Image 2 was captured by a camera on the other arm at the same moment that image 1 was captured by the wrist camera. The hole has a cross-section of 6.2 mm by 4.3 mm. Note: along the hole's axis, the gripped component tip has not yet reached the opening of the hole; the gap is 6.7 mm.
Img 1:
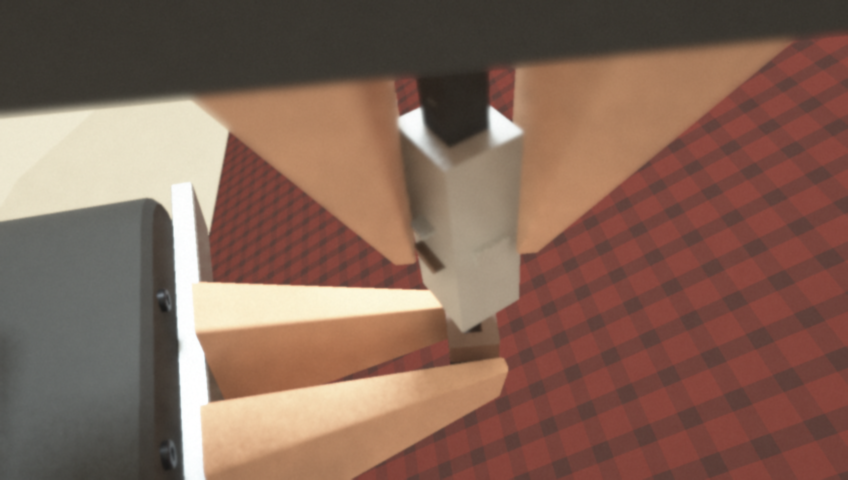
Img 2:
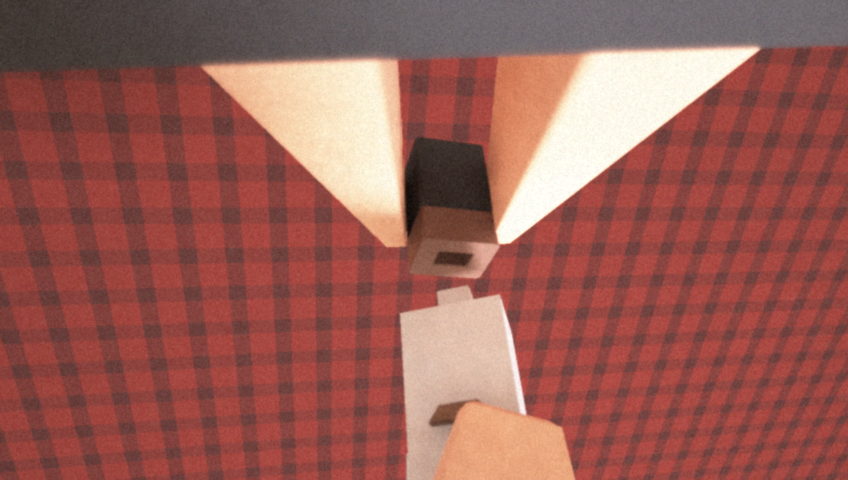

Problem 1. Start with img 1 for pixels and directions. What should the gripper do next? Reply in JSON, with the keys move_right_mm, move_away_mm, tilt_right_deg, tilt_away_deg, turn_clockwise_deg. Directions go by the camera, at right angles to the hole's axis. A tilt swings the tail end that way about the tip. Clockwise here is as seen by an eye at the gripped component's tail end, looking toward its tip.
{"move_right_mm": -0.1, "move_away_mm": 0.4, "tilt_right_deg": 2, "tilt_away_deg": 0, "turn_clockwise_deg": 28}

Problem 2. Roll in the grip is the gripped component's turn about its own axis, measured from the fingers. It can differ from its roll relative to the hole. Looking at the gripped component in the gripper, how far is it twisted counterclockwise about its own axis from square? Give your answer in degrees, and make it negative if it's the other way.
+28

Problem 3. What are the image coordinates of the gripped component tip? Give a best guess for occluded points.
(471, 305)

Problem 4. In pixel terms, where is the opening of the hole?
(471, 320)

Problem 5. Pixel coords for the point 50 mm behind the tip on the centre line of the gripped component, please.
(456, 128)

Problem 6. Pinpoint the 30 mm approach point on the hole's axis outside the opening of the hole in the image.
(469, 236)

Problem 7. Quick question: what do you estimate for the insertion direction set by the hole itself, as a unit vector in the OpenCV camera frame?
[0.08, 0.66, 0.75]

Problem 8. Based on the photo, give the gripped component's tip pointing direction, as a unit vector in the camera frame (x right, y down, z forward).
[0.11, 0.65, 0.75]

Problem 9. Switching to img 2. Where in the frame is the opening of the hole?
(453, 259)

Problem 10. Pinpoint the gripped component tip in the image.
(454, 292)

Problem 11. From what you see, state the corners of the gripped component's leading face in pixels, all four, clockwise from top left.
(436, 291), (468, 284), (472, 294), (441, 300)

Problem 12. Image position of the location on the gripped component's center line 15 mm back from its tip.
(465, 377)

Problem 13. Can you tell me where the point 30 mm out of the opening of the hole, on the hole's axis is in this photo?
(472, 433)

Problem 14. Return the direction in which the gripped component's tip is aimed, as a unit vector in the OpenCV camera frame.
[-0.07, -0.81, 0.58]

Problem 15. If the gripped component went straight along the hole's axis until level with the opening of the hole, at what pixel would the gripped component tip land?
(451, 259)

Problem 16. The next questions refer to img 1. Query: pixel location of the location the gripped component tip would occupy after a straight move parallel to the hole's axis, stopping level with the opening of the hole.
(471, 322)
